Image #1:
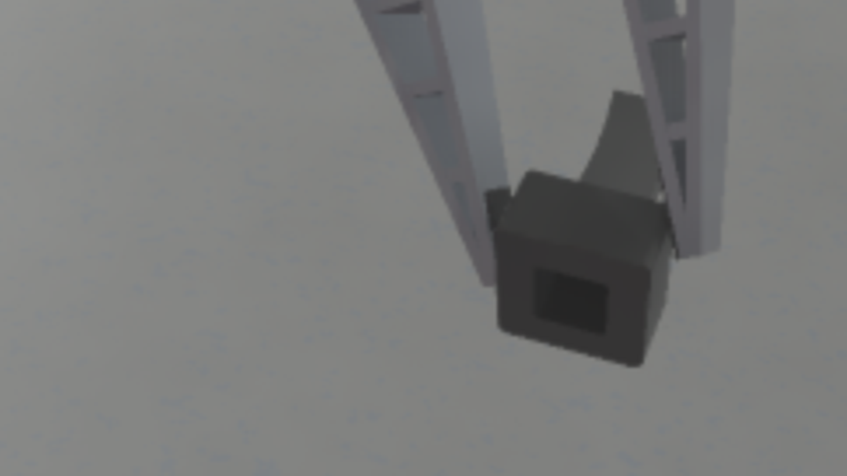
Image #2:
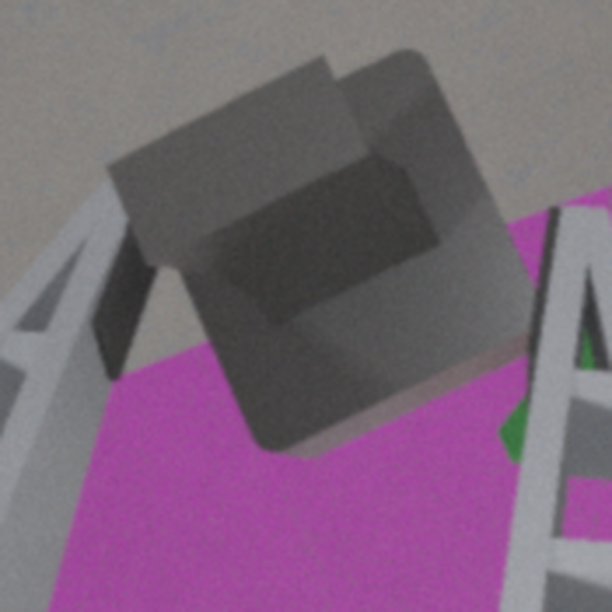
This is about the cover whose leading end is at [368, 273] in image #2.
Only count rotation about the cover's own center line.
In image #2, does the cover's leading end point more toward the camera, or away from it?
Away

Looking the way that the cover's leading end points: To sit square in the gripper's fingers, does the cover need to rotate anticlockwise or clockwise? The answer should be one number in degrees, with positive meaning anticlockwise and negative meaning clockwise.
-30.0
